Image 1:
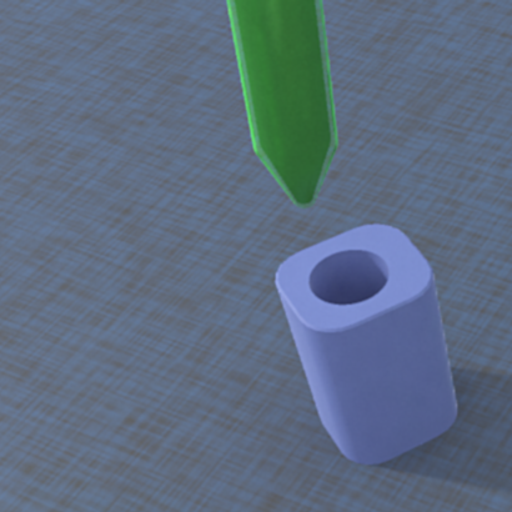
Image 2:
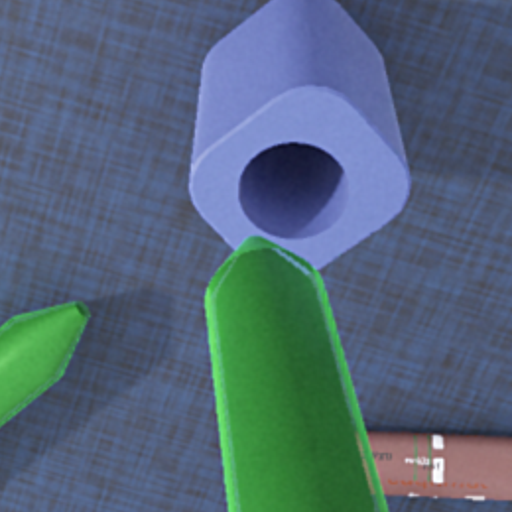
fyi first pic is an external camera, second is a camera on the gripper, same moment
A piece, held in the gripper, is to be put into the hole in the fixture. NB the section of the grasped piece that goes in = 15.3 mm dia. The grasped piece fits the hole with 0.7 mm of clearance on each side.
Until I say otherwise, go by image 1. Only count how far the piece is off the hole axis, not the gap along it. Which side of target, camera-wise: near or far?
Far.

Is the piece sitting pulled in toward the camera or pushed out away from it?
Pushed out away from the camera, 3.3 mm.

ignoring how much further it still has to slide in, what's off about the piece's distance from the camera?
it's too far

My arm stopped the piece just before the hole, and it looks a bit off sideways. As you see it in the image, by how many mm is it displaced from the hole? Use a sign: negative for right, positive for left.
+4.6 mm

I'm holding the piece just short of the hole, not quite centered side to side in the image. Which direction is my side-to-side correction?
Rightward.

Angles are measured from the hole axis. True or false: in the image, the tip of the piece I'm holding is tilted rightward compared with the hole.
False

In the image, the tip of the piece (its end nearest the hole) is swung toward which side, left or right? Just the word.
left

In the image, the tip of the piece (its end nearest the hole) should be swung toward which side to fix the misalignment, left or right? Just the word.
right
